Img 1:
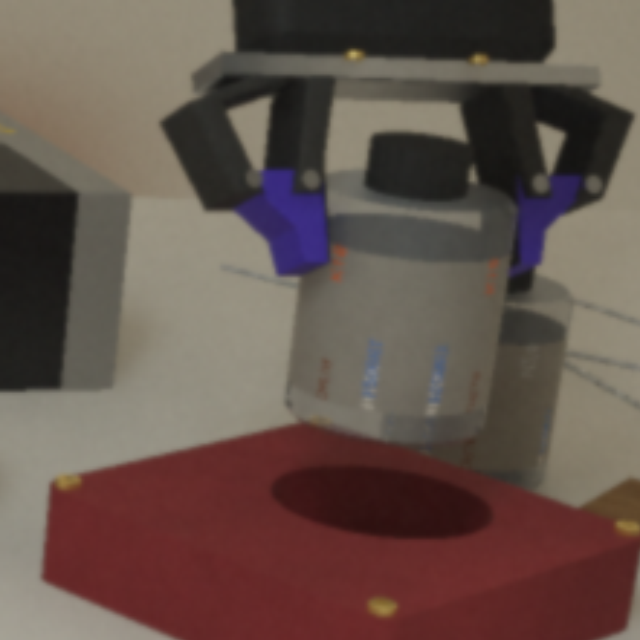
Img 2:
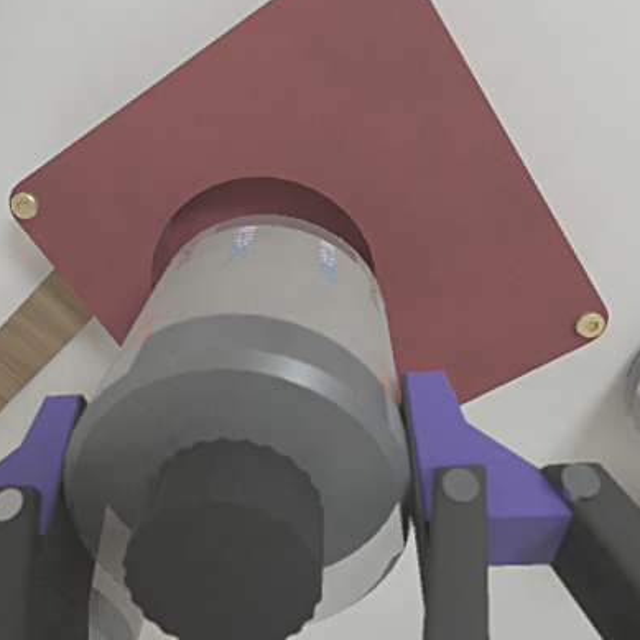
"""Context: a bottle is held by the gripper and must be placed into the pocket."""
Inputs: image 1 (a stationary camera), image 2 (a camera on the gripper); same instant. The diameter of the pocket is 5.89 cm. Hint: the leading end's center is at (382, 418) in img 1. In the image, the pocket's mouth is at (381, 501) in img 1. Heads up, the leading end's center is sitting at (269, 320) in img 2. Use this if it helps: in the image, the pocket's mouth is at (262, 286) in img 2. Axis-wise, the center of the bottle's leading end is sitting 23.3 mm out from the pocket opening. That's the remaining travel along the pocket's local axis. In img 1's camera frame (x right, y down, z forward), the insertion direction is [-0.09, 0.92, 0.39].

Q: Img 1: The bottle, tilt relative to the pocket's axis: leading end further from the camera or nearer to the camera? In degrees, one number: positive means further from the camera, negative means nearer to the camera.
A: 0
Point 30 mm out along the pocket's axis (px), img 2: (249, 343)
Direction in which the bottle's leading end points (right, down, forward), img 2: [0.08, -0.36, 0.93]
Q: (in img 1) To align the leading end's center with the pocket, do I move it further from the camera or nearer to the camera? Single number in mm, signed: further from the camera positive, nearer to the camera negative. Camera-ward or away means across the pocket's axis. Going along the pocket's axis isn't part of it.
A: 4
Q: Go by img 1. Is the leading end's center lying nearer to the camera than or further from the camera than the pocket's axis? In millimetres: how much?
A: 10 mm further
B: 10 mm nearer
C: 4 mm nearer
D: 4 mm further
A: C
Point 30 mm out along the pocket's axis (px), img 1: (397, 391)
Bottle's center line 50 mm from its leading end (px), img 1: (409, 228)
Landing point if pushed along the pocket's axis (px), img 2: (277, 278)
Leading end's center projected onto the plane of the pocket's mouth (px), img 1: (370, 503)
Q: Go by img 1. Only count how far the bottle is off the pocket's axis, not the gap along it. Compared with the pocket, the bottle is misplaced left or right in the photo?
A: Left
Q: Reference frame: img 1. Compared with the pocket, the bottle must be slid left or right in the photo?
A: Right
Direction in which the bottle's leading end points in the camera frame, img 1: [-0.09, 0.92, 0.39]
